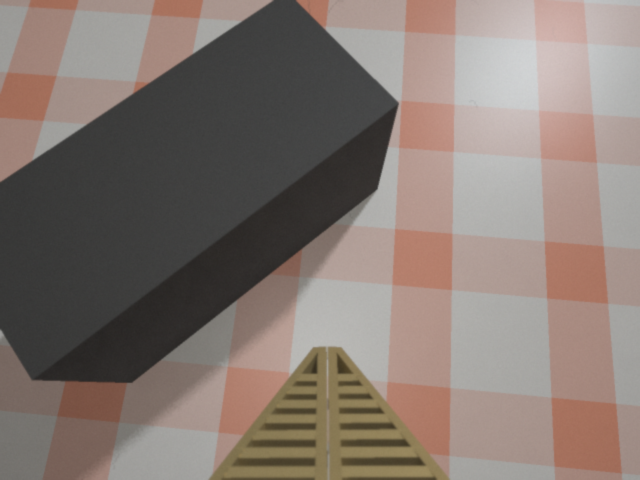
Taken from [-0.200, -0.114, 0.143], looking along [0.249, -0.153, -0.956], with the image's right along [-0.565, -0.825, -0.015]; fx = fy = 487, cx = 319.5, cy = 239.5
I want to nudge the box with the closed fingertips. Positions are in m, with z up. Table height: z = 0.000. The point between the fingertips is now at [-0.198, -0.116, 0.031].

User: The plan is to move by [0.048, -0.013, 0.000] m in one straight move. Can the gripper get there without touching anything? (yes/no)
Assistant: no

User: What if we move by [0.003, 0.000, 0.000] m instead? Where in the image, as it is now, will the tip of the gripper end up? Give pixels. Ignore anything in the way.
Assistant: [319, 362]
